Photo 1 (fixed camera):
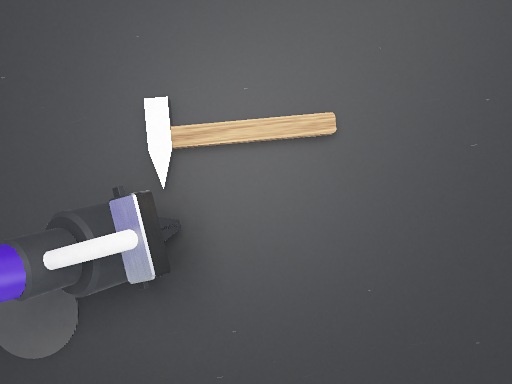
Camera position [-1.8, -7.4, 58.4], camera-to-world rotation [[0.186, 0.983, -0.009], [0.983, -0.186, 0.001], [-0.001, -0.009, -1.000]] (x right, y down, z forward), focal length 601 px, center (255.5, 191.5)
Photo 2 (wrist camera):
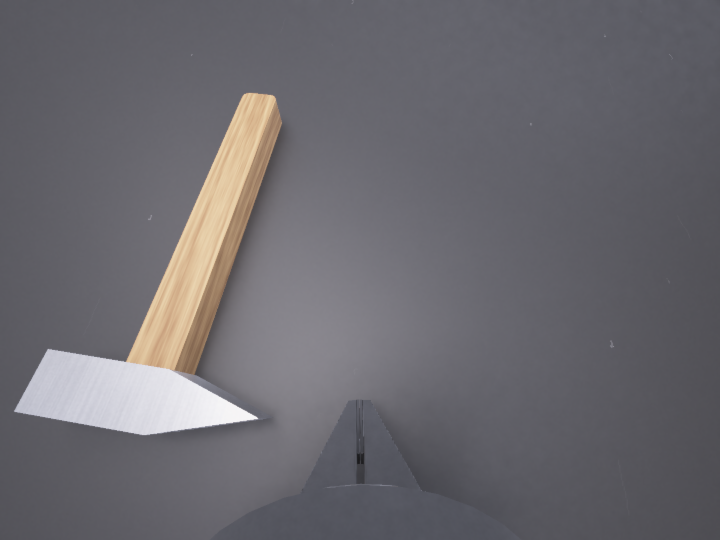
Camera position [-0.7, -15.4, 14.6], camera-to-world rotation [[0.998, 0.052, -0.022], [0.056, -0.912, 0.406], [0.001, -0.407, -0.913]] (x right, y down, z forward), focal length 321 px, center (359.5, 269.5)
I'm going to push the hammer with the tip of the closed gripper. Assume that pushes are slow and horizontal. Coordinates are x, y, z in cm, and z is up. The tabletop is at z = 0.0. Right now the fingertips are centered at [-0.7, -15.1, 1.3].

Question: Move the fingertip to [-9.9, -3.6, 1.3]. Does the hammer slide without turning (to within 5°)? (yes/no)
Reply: no

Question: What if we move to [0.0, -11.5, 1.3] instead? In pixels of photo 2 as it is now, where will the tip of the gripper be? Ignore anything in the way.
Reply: [380, 315]

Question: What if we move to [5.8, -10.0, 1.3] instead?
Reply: [513, 289]
